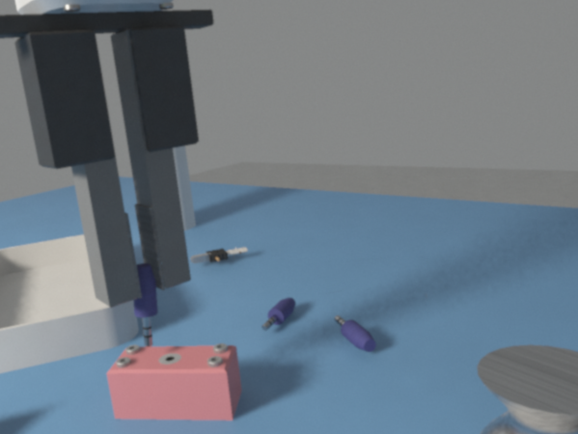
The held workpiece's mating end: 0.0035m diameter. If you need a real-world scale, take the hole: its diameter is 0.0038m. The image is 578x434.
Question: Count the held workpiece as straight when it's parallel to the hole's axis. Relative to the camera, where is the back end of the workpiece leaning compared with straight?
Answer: Away from the camera
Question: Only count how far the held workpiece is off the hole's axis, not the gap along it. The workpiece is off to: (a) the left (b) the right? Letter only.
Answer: a
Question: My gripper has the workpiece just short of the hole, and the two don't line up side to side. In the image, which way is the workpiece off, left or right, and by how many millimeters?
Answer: Left, 7.7 mm
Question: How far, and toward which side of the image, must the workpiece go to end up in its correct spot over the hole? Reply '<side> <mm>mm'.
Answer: right 7.7mm
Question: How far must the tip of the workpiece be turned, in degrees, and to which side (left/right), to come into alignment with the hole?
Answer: 4.6 degrees, right
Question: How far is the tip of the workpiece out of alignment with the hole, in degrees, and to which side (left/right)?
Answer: 4.6 degrees, left
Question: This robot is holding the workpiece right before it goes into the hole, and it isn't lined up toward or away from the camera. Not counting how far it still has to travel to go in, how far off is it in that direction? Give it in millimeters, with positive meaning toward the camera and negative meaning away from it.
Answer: -4.2 mm
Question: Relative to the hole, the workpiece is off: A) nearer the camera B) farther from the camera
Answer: B
